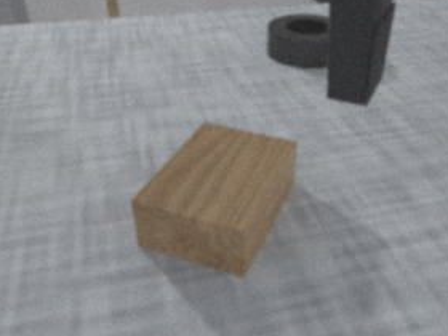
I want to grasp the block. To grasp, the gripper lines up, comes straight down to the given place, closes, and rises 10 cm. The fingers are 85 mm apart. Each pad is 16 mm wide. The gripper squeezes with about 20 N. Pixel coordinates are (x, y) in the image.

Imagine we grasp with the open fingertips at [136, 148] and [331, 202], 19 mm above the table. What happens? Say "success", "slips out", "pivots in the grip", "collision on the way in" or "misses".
success
